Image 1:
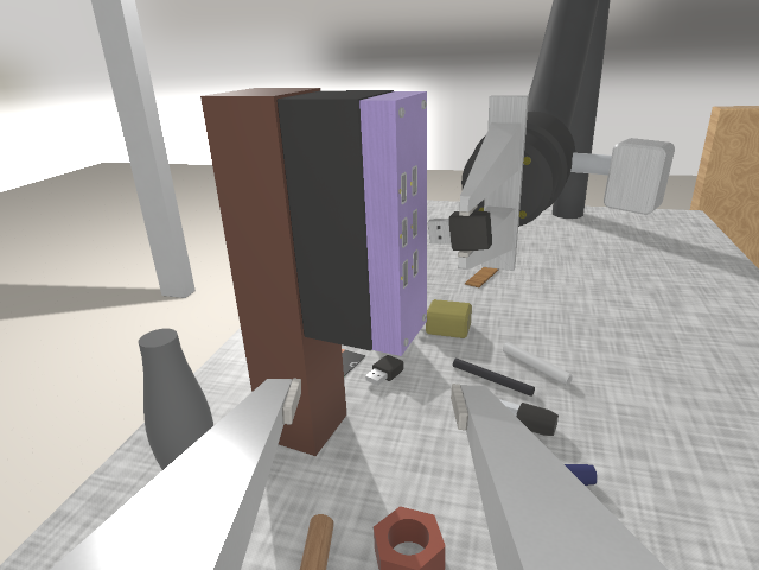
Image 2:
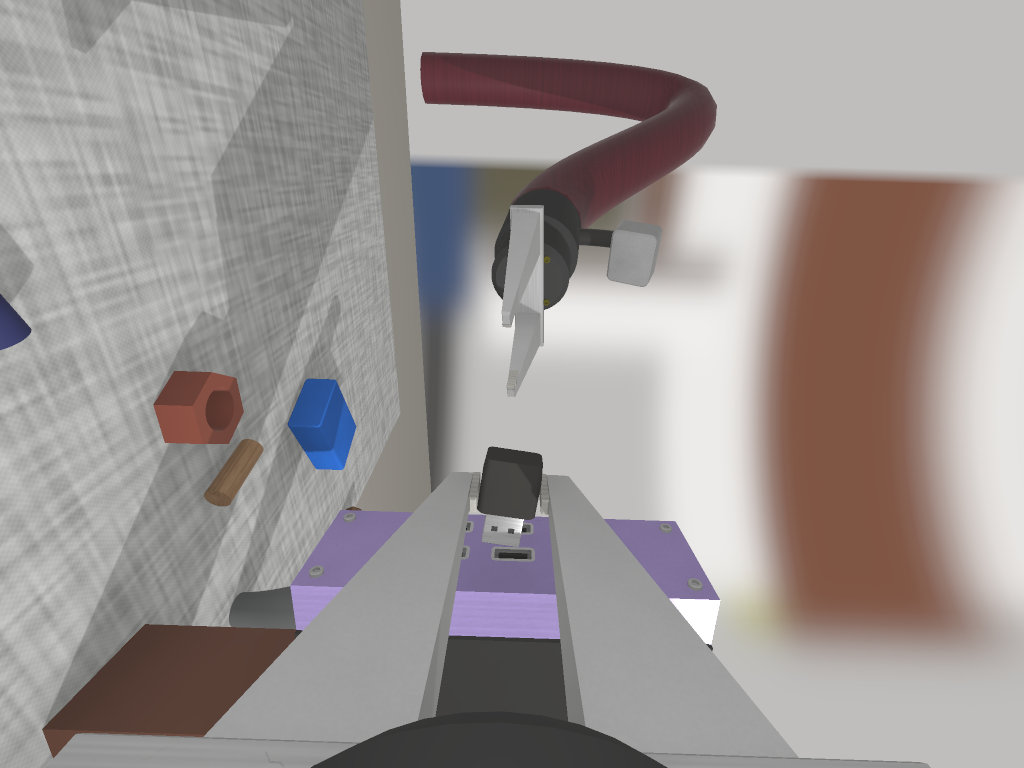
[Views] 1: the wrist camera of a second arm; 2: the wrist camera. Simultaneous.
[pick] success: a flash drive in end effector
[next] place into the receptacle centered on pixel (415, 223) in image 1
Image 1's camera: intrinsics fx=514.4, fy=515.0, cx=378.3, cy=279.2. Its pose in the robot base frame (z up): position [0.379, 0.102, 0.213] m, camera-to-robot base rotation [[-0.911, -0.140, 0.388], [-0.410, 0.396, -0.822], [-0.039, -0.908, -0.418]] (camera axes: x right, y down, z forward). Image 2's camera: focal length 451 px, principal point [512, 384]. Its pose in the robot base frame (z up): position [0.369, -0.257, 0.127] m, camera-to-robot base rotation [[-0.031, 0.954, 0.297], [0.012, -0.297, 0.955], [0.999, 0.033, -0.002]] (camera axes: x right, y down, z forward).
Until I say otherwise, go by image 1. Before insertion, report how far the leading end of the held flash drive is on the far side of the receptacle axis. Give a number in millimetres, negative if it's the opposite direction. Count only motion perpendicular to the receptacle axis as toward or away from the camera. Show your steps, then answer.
Image 1: leading end at [430, 231], receptacle at [415, 223]
Image 2: leading end at [500, 540], receptacle at [513, 554]
Let g be the gap along the axis, d the offset away from image 1's camera, and s the offset downward in image 1
s ≈ 3.1 mm
In image 1 it looks 8.0 mm out along the axis: 0.94 g + 0.34 d = 8.0
In image 2 it looks 3.8 mm out along the axis: 0.79 g - 0.58 d + 0.2 s = 3.8
Solving: g = 7.0 mm, d = 4.1 mm
Final answer: 4.1
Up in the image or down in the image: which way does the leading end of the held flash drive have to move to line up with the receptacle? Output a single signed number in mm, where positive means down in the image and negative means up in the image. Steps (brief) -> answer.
Leading end at [430, 231], receptacle at [415, 223]
Gap along the axis ≈ 7.0 mm
Pushed straight in, it lands at [417, 229]
Its miss has a component of 6.1 px down in the image
Scale that way ≈ 1.98 px/mm
Offset = 6.1 / 1.98 = 3.1 mm
Final answer: -3.1
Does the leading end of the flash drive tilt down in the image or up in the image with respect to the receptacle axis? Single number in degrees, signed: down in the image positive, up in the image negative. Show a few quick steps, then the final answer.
Leading end at [430, 231]
30 mm back along its center line: [488, 230]
If it were straight, that would be at [488, 237]
The difference has a component of 7.2 px up in the image
At about 2.08 px/mm, that's 7.2 / 2.08 = 3.5 mm
Its tail end leans asin(3.5 / 30) = 7° that way, so its leading end points down in the image
Final answer: 7
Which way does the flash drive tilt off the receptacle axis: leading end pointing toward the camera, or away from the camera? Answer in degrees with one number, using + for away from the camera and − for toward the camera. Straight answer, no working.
3
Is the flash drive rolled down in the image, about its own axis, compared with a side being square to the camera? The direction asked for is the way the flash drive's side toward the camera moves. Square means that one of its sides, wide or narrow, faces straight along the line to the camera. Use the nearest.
yes
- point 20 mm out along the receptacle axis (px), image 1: [453, 227]
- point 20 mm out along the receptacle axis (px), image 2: [515, 501]
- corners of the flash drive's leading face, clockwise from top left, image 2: [482, 533], [518, 538], [518, 547], [481, 542]
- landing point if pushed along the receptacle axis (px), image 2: [499, 559]
